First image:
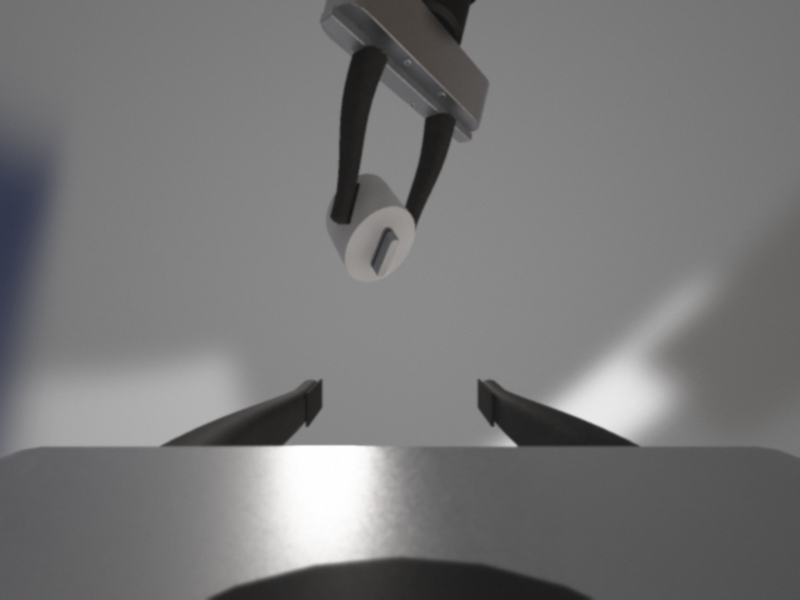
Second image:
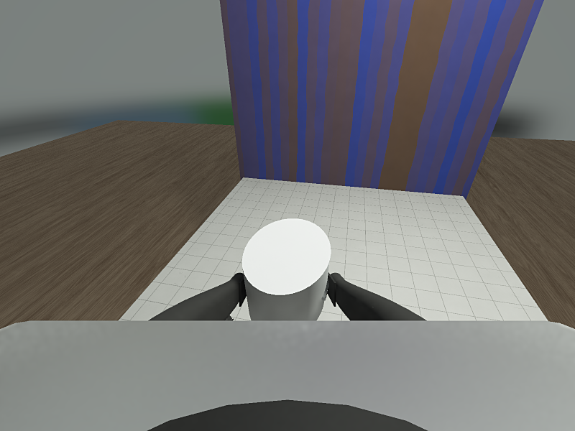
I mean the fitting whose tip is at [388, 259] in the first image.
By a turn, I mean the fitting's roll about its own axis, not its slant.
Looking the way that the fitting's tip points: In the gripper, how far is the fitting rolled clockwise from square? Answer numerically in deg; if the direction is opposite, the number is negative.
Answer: 19
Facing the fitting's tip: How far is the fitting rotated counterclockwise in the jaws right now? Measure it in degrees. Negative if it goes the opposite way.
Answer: 19
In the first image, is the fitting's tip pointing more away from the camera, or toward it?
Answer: toward
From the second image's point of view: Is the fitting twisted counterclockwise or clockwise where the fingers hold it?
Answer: clockwise
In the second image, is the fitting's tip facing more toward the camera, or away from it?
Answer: away
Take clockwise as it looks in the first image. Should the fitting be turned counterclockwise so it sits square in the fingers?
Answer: no
